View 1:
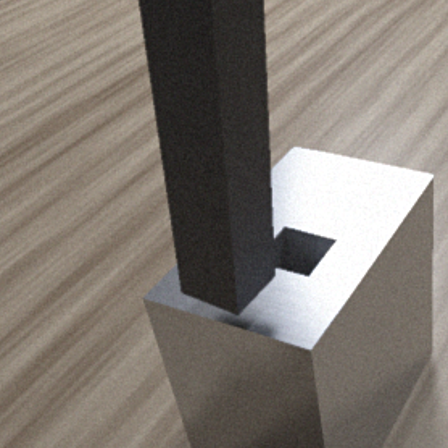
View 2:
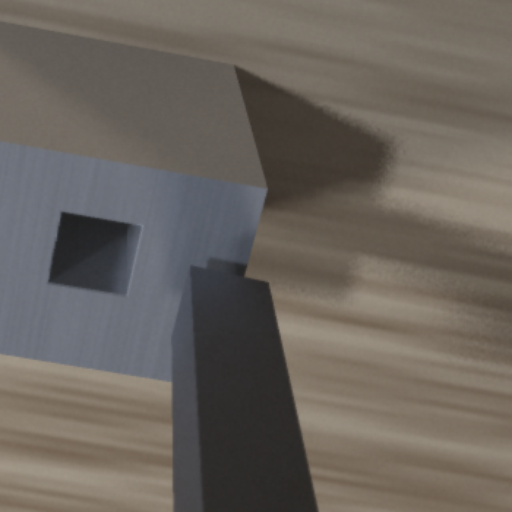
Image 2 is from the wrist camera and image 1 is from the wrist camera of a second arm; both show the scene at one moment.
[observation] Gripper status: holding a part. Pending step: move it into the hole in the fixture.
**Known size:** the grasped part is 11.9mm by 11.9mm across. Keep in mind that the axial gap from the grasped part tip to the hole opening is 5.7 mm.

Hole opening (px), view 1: (296, 250)
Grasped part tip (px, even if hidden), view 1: (229, 286)
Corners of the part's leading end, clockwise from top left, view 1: (184, 294), (221, 259), (272, 278), (237, 315)
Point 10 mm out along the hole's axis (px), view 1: (290, 209)
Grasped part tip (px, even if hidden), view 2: (219, 308)
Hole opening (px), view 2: (94, 254)
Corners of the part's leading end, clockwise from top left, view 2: (191, 266), (265, 282), (246, 348), (174, 333)
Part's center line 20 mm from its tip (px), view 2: (227, 378)
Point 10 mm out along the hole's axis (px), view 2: (91, 289)
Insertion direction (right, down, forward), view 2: [0.00, -0.35, 0.94]
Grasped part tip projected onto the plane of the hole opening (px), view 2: (216, 288)
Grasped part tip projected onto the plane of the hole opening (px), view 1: (234, 309)

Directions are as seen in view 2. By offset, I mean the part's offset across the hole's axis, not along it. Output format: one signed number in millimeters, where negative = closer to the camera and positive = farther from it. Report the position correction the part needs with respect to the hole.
-6.5

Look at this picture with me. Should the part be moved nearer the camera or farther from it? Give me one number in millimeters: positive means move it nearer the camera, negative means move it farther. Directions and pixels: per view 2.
+6.5 mm

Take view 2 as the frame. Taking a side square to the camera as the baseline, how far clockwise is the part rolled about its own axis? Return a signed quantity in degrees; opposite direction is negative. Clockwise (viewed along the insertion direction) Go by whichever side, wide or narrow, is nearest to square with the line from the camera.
19

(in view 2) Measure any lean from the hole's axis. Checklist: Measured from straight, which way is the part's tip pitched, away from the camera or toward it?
The tip is pitched 5° away from the camera.

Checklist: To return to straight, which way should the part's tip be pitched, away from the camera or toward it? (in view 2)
The tip should be pitched 5° toward the camera.

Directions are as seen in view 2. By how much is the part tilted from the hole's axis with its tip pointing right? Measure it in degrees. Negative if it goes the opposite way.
1

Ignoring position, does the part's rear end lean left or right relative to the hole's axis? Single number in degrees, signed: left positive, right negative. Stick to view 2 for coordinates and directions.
1

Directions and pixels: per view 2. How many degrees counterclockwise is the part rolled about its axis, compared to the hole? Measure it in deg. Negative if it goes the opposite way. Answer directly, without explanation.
-1

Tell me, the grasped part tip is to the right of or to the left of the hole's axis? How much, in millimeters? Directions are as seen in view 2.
18.4 mm right

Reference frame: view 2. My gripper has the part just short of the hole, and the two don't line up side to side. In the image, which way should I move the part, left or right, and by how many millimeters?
Left, 18.4 mm
